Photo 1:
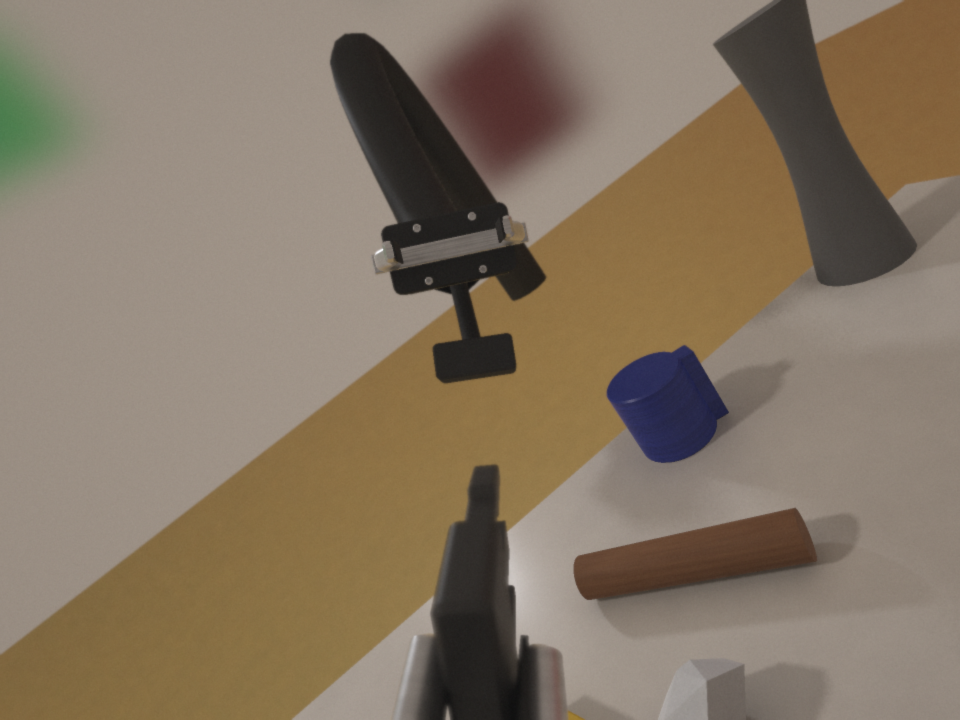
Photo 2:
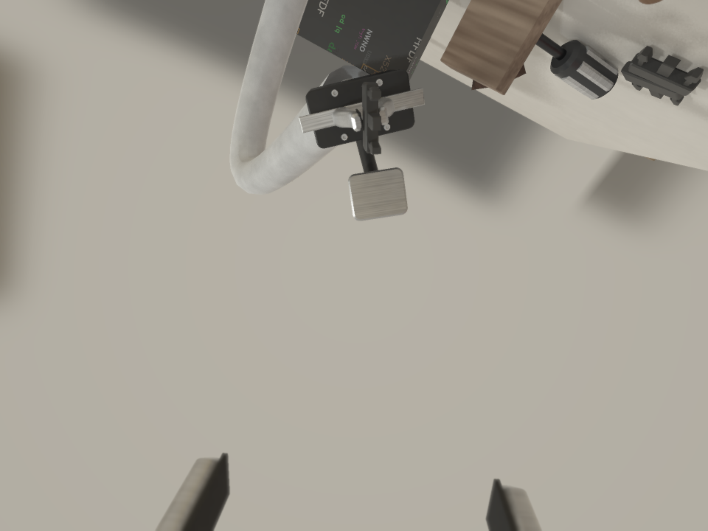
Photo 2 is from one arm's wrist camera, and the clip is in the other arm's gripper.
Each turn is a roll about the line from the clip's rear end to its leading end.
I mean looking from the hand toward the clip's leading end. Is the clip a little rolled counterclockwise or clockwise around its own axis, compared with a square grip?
Counterclockwise
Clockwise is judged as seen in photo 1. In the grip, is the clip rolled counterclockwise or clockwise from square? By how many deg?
Counterclockwise, 11°
